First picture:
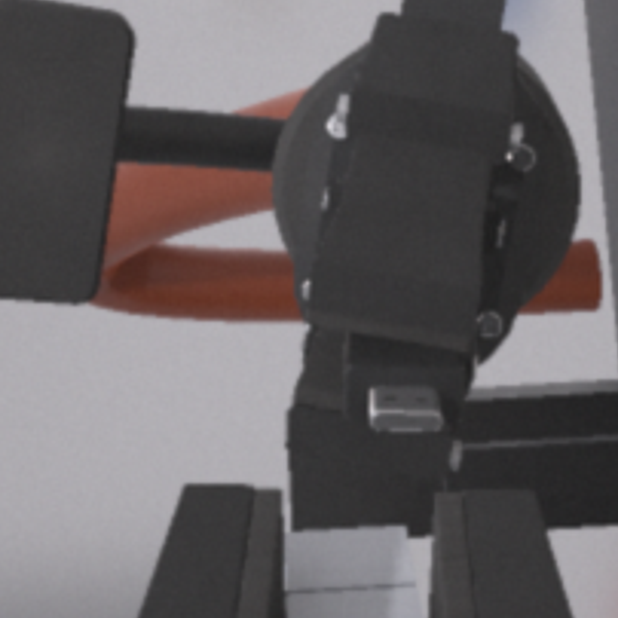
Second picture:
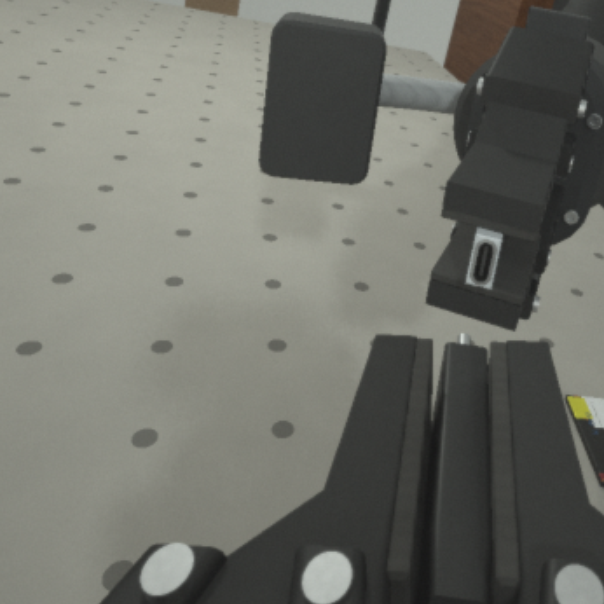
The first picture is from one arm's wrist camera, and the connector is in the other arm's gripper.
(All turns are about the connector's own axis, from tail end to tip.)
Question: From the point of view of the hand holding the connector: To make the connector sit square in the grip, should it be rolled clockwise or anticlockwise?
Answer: Anticlockwise

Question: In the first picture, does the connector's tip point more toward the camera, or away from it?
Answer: Toward

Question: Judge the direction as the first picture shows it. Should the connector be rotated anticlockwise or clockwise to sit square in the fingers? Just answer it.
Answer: Clockwise
